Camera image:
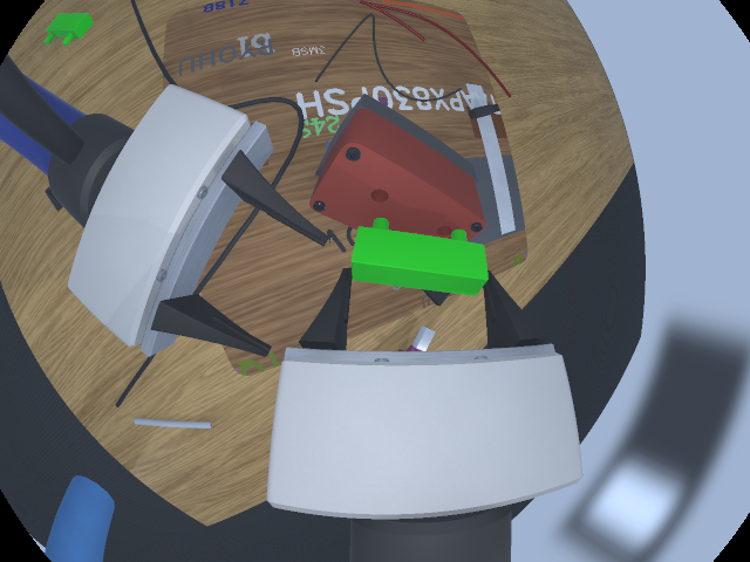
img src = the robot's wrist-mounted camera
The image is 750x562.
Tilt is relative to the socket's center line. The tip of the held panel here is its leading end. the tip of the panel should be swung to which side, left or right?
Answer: left
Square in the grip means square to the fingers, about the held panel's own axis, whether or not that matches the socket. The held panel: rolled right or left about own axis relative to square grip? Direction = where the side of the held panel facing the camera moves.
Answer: right
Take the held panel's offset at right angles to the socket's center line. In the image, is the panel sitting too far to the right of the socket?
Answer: Yes
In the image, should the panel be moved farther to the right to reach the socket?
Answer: No
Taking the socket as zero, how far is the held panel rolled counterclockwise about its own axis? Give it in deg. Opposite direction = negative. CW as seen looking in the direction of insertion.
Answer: 28
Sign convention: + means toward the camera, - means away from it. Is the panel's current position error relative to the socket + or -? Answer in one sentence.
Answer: The error is -.
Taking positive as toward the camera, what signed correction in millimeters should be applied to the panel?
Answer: +8 mm
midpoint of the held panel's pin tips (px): (420, 227)
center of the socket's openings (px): (414, 214)
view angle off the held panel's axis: 47 deg
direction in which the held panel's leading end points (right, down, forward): [0.11, -0.85, 0.52]
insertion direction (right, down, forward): [0.06, -0.84, 0.53]
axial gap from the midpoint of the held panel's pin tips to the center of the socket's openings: 2 mm
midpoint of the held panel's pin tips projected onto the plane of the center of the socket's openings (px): (420, 224)
